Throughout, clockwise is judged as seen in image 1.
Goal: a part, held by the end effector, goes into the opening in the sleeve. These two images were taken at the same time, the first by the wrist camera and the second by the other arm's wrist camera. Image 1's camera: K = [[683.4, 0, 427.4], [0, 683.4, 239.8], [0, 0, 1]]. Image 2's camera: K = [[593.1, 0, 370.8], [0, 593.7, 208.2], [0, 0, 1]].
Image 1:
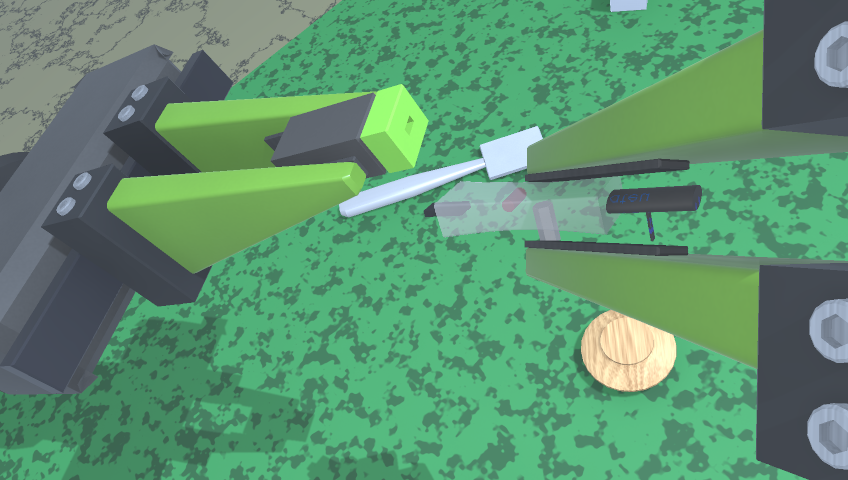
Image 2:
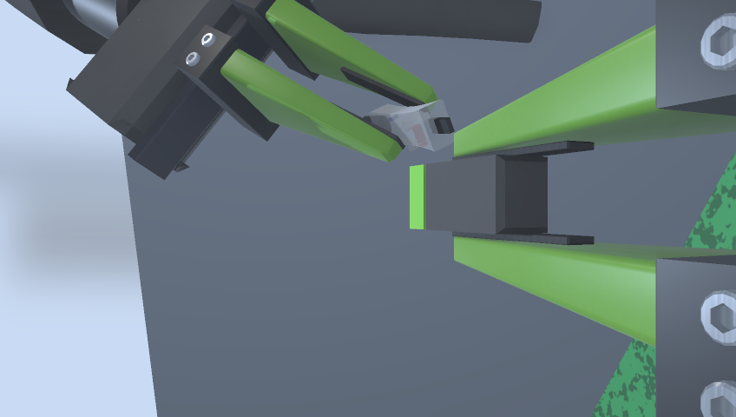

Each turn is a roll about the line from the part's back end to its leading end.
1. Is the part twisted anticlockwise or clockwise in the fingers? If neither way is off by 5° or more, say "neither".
anticlockwise
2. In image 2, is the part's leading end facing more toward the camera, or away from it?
toward
